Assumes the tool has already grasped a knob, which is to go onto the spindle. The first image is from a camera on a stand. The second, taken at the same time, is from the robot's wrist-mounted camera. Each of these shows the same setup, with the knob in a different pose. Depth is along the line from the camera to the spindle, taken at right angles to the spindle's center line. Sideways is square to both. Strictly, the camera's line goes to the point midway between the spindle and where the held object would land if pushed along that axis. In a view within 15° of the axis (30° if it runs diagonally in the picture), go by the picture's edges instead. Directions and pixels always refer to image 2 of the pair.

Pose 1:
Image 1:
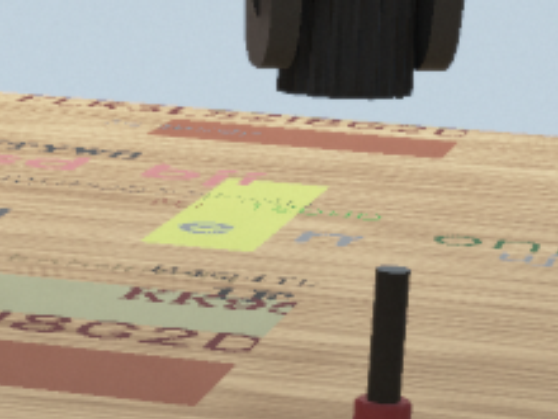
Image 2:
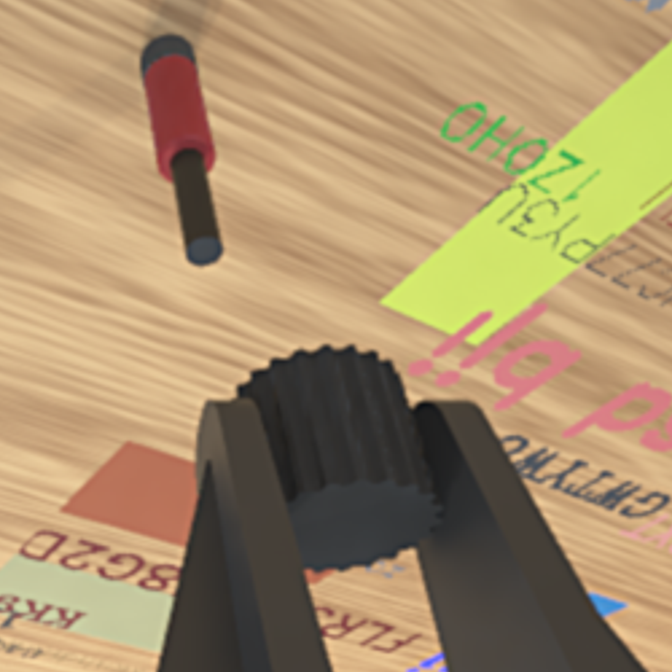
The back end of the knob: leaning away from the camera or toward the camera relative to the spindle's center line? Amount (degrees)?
2.2 degrees away
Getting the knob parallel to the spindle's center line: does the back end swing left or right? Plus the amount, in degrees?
0.9 degrees right
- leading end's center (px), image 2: [313, 399]

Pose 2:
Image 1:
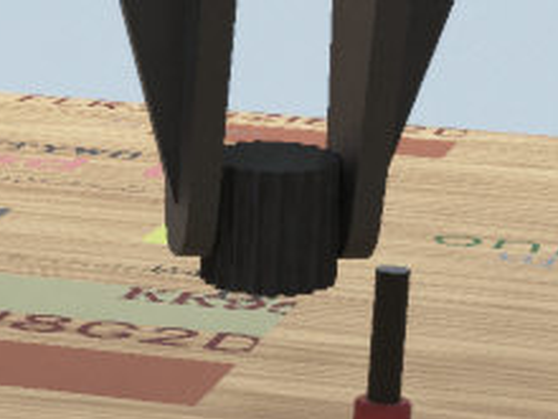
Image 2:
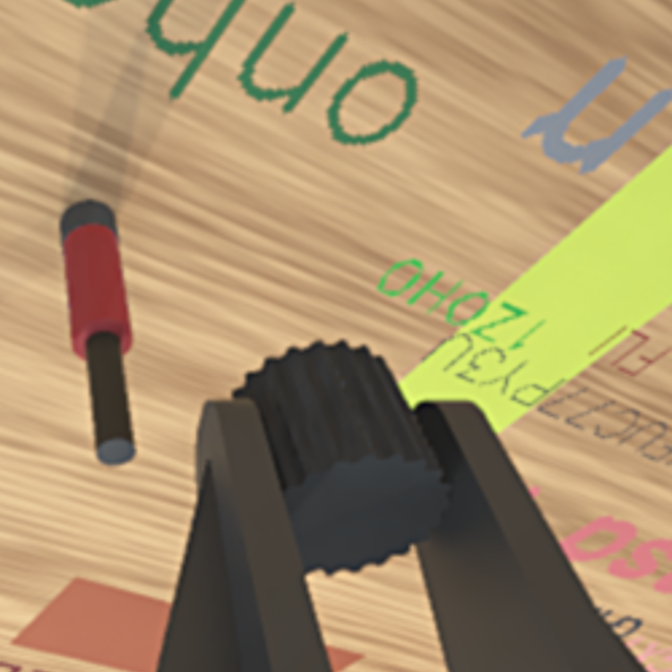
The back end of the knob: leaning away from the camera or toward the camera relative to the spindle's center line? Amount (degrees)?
2.8 degrees toward
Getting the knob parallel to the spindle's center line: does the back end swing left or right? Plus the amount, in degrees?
2.7 degrees left
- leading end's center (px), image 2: [308, 403]

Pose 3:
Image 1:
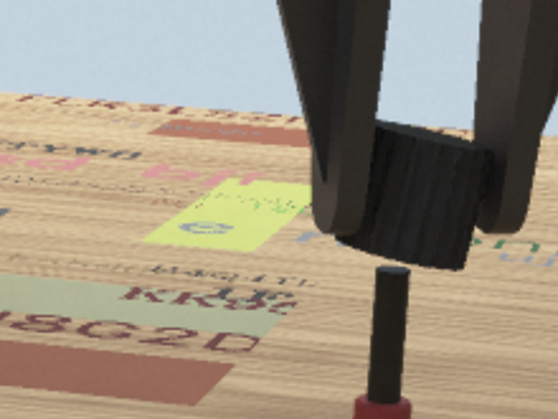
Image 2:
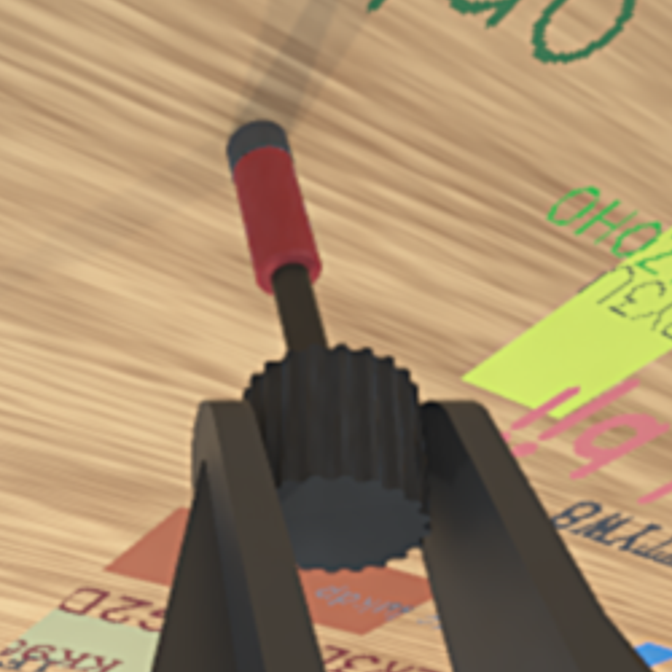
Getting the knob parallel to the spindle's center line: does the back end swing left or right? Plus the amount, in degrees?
9.8 degrees right
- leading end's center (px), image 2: [328, 399]
